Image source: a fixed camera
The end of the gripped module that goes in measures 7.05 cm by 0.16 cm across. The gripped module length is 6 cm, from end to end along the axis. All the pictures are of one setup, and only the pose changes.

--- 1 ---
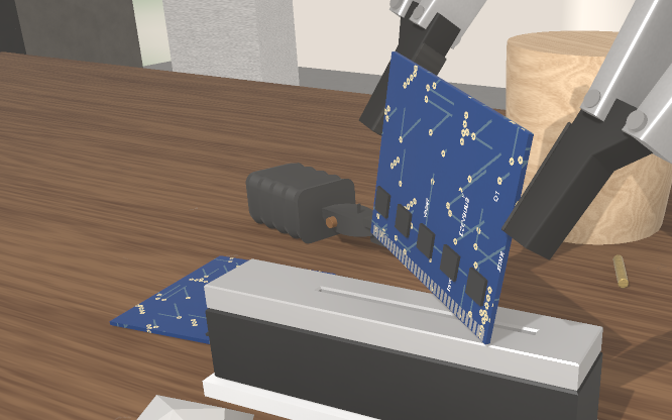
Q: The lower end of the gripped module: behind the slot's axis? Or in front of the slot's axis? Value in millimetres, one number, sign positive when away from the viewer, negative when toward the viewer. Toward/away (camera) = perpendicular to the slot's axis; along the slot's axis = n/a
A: 6.6
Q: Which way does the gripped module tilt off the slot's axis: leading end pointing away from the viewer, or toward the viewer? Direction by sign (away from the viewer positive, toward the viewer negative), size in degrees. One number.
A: 4
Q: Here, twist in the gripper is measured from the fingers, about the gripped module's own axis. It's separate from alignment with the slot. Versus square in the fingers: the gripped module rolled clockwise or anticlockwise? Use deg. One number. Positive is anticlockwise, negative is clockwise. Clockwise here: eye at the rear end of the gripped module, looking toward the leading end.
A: -1
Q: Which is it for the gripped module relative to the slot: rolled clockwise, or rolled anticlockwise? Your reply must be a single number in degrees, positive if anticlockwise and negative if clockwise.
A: -34
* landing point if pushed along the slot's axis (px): (424, 299)
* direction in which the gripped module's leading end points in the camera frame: [-0.17, 0.87, 0.47]

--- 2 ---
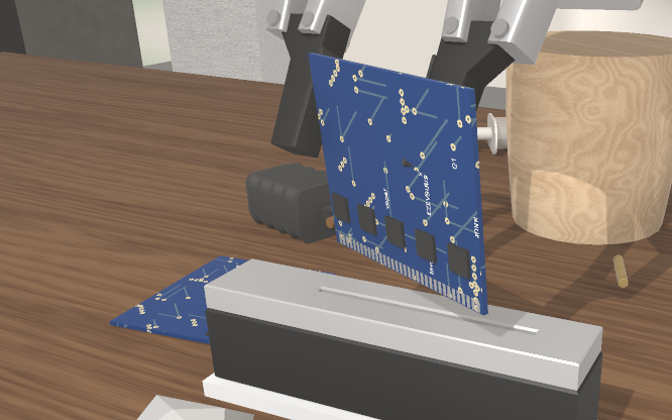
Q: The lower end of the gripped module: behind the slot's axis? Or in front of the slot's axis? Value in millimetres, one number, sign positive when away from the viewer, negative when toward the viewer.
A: 2.4
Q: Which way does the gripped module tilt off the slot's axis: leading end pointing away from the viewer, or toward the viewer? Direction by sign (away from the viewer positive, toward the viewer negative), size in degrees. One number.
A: 3
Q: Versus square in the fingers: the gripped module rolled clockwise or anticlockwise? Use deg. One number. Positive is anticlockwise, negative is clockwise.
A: -14
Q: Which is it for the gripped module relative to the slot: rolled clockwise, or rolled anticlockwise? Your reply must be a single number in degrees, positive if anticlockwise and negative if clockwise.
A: -25
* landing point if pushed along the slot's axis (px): (406, 306)
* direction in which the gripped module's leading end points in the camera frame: [0.05, 0.88, 0.47]

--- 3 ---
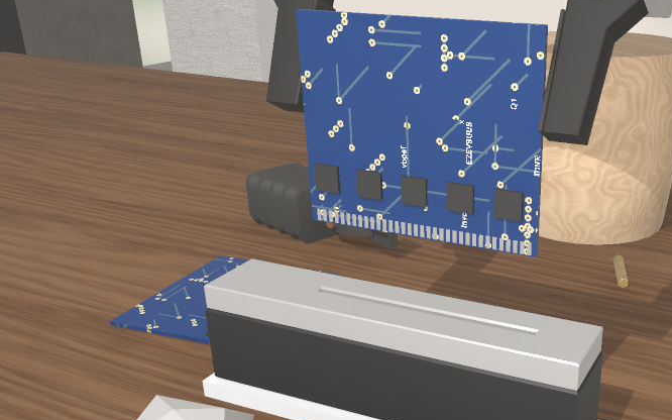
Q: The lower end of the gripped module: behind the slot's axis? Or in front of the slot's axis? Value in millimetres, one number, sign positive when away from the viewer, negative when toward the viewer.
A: 0.0
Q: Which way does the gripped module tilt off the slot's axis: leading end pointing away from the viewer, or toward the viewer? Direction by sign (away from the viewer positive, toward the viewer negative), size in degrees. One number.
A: 0
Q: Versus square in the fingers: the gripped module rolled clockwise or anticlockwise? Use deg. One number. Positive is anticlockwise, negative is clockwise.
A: 0
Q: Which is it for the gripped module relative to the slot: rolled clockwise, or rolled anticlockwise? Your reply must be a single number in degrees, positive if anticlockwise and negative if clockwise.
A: 0
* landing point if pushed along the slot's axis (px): (421, 309)
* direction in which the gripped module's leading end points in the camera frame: [-0.01, 0.91, 0.42]

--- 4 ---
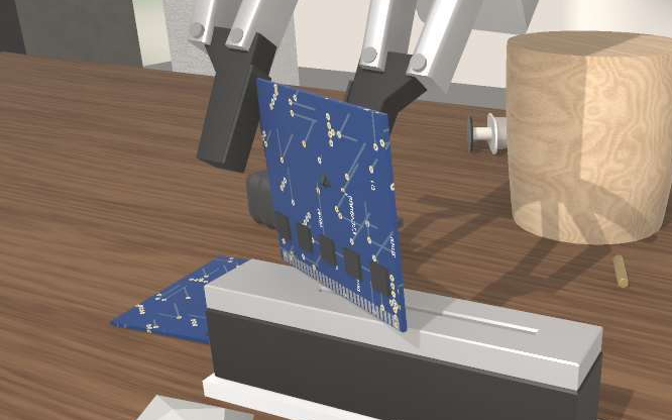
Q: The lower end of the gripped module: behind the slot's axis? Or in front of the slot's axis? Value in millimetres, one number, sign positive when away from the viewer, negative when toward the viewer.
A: 10.6
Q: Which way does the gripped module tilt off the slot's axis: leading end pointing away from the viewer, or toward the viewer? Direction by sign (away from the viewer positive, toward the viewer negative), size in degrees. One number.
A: 1
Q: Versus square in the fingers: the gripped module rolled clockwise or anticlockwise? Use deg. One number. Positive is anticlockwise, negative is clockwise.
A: -27
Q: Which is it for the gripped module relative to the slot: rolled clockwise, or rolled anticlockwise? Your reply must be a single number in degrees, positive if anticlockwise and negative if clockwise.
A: -27
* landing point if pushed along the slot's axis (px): (338, 297)
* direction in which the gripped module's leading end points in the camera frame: [0.04, 0.90, 0.44]

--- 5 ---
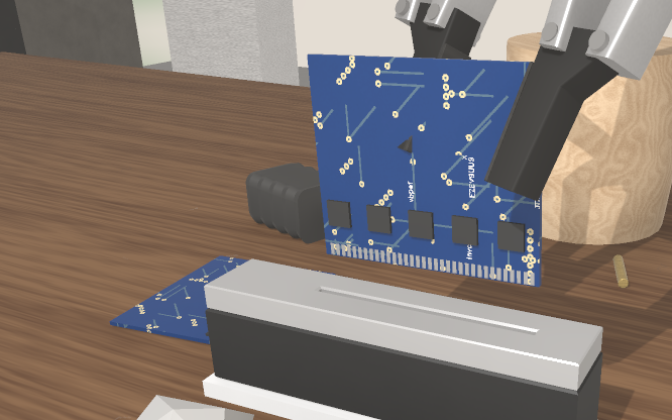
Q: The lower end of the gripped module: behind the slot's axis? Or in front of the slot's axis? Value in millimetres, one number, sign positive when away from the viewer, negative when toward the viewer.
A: 2.0
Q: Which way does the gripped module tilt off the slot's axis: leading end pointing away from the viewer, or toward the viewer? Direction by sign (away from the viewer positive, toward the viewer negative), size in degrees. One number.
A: -3
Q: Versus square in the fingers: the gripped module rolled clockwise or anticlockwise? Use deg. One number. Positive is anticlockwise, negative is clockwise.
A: 24
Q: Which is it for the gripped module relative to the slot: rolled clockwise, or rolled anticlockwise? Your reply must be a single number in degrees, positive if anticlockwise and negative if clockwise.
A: -3
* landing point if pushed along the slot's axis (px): (428, 306)
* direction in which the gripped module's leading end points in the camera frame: [0.02, 0.92, 0.38]

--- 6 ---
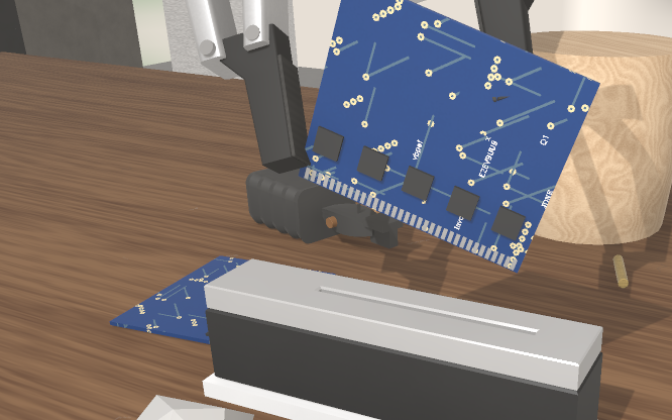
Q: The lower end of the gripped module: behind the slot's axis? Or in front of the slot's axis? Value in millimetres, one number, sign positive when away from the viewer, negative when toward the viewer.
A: 8.9
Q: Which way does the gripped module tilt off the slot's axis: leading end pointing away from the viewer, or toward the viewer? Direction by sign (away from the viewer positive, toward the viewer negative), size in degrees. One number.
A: 10
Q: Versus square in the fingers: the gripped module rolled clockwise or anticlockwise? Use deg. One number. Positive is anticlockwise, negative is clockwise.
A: -9
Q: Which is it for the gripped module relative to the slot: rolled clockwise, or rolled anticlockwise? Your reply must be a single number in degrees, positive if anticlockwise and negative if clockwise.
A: 9
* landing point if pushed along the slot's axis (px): (409, 296)
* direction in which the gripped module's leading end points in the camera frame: [-0.33, 0.79, 0.52]
